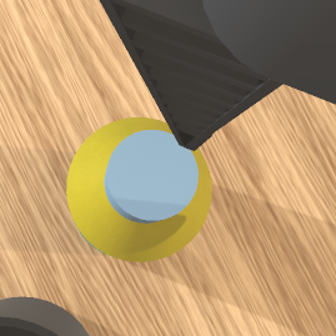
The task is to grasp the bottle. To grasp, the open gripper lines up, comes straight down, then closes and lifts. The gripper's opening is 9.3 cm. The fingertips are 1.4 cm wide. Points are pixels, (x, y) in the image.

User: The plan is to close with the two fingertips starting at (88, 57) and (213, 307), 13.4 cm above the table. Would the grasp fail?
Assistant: No.
